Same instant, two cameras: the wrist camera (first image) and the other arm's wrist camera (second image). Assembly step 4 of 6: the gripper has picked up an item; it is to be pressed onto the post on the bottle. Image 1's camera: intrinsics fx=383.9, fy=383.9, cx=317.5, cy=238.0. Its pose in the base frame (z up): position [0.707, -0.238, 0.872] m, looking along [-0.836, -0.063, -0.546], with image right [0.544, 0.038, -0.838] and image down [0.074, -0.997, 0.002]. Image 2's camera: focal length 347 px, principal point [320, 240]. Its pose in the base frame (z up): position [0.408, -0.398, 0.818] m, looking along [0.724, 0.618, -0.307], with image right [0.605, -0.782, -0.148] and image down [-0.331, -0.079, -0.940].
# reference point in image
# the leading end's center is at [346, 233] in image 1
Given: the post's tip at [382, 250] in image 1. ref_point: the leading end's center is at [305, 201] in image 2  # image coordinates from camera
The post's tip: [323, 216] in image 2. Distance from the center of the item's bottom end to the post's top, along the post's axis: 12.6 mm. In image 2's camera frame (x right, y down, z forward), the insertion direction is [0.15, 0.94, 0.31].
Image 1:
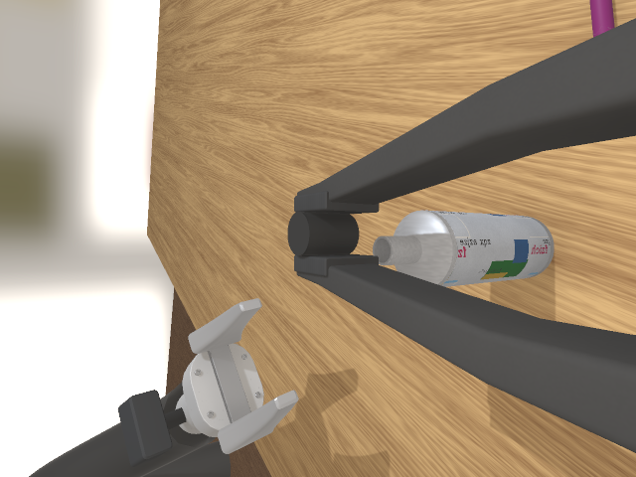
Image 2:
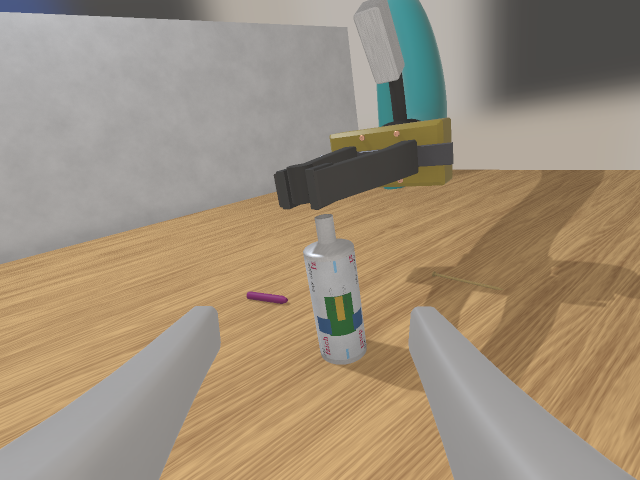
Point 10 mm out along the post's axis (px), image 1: [363, 251]
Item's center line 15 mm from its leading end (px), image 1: [317, 233]
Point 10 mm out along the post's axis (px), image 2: [321, 202]
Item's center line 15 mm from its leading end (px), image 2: [301, 178]
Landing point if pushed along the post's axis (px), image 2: [308, 219]
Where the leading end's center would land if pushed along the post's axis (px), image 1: [369, 234]
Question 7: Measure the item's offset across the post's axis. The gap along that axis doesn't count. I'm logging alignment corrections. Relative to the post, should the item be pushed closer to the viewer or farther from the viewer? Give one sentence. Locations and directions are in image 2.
It should be pushed farther from the viewer.
